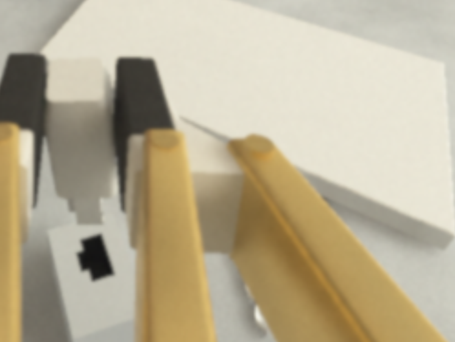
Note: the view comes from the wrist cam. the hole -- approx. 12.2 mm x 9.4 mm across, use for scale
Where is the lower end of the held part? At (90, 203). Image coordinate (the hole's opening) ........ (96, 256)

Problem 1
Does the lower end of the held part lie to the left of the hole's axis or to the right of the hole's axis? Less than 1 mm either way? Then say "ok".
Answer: left

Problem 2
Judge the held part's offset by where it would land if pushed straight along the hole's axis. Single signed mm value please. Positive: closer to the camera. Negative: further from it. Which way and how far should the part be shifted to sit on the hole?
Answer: -1

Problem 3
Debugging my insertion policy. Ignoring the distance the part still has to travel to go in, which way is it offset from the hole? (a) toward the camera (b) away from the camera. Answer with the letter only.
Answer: a

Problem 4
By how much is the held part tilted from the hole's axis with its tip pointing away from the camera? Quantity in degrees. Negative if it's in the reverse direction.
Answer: 1

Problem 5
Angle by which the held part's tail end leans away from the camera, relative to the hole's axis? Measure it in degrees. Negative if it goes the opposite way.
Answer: -1

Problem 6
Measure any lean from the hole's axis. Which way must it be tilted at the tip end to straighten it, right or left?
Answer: left

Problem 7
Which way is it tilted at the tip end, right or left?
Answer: right

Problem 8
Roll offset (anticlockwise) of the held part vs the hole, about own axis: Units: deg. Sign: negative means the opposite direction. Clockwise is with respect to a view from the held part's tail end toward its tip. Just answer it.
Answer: -17

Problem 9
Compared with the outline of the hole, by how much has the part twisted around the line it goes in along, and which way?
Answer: Clockwise, 17°.
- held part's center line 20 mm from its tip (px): (84, 159)
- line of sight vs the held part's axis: 28 deg
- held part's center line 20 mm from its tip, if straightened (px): (89, 157)
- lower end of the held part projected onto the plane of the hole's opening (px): (90, 259)
